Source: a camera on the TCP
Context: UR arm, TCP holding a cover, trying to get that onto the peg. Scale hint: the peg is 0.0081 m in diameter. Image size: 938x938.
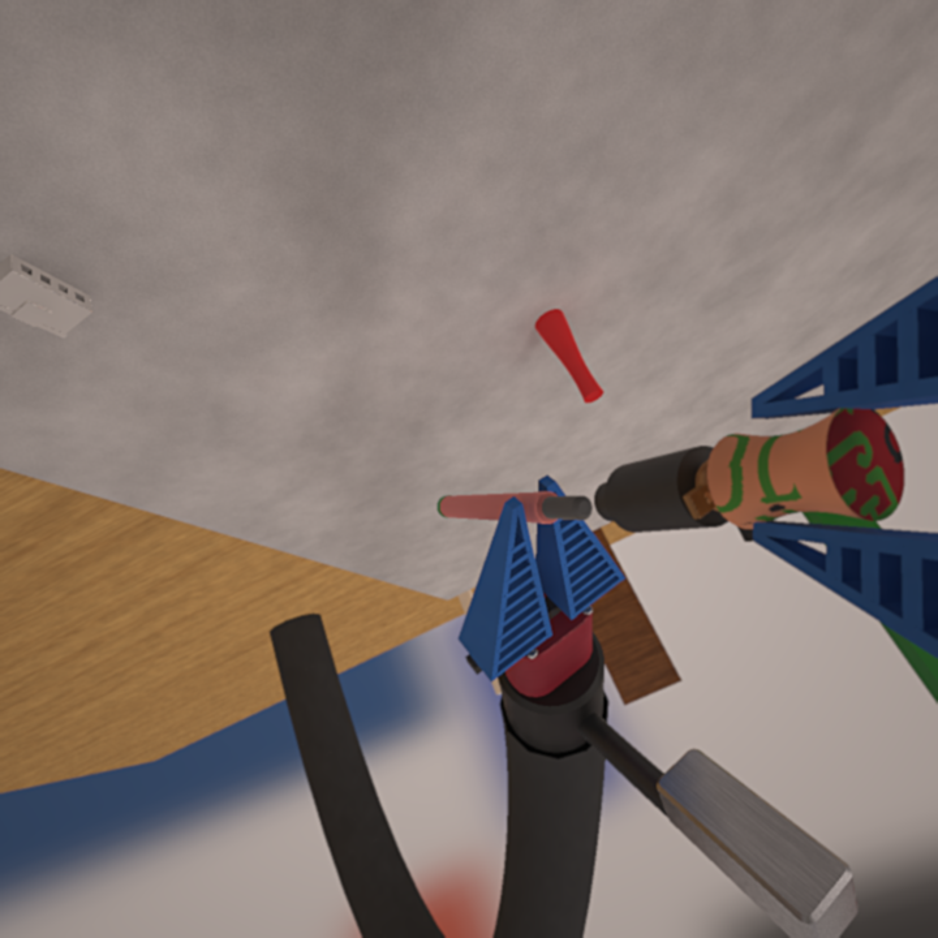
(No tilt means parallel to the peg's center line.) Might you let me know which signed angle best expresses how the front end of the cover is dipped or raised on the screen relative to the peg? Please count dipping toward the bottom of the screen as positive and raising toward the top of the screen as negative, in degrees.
+5°
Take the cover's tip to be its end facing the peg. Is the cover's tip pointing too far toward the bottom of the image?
Yes
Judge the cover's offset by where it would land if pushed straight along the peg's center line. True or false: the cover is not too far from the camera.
False
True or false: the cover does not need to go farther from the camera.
True
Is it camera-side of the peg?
No.
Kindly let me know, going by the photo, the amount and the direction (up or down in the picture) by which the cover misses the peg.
Up, 2.0 mm
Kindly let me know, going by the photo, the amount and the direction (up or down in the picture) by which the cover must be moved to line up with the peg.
Down, 2.0 mm
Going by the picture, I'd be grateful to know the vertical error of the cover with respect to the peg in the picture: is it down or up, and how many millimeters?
Up, 2.0 mm
